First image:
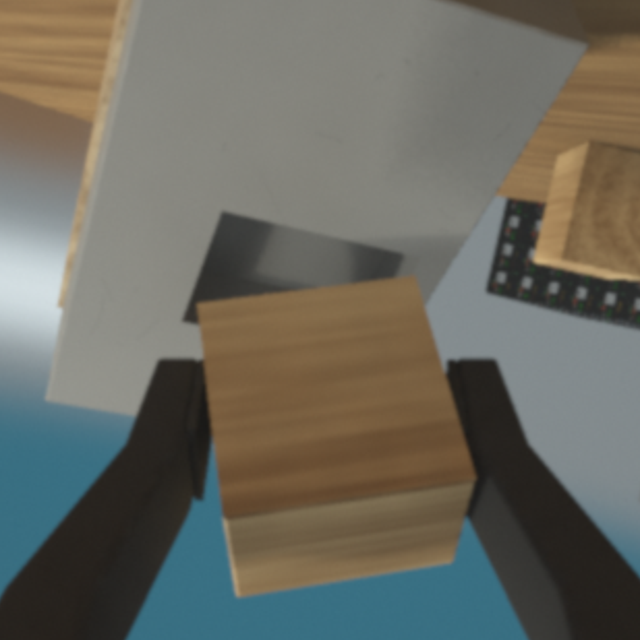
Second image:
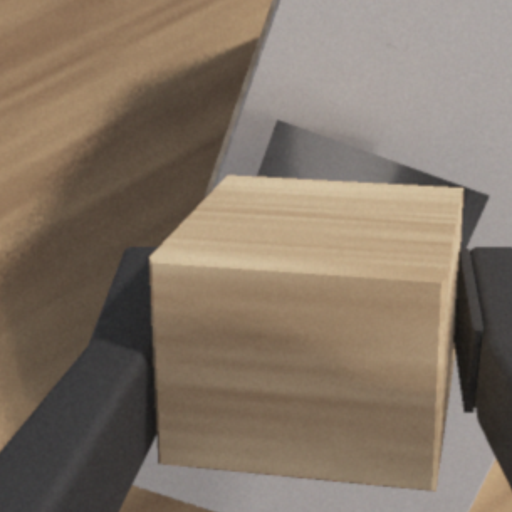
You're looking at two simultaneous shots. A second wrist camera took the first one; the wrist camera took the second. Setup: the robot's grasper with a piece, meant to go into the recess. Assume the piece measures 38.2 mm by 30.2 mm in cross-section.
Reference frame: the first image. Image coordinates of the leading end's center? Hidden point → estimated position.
(307, 339)

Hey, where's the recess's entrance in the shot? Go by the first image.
(297, 290)

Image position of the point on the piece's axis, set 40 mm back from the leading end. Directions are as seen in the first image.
(347, 535)

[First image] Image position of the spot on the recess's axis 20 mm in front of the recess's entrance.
(300, 370)

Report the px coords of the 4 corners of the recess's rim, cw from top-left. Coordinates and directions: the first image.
(221, 210), (421, 257), (361, 357), (181, 321)

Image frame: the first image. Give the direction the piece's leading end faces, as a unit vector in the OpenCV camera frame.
[-0.17, -0.79, 0.59]

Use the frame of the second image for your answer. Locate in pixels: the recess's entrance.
(353, 235)

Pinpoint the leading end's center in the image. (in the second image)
(342, 268)

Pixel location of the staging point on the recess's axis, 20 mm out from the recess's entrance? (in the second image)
(350, 284)

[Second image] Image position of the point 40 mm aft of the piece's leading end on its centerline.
(295, 372)

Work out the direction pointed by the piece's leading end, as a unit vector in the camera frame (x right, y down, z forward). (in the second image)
[0.17, -0.30, 0.94]

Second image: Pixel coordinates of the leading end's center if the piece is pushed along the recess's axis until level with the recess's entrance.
(344, 238)

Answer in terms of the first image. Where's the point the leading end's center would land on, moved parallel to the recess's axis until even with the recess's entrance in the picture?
(305, 288)

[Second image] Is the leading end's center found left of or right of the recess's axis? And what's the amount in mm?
left, 2 mm

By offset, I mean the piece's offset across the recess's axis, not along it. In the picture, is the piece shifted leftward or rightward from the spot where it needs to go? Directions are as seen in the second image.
It's shifted leftward.

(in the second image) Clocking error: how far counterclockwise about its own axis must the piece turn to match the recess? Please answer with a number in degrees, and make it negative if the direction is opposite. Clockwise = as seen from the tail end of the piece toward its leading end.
-20

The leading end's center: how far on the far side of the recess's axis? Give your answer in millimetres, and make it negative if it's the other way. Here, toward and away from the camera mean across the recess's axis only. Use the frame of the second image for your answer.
+1

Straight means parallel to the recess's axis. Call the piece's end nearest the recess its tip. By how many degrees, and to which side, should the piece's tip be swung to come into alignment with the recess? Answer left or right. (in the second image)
8 degrees, left

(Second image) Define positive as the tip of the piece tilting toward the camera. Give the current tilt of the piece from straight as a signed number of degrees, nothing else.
-4

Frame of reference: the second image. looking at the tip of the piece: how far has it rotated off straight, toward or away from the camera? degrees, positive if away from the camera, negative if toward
+4°

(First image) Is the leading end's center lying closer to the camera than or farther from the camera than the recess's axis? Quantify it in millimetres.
0 mm
